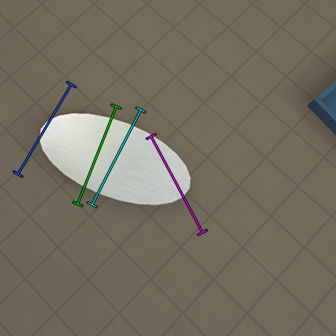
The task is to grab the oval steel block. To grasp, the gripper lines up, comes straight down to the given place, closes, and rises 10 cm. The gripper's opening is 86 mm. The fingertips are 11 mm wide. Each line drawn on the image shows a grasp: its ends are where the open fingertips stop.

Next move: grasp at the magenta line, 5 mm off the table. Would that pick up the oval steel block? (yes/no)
no
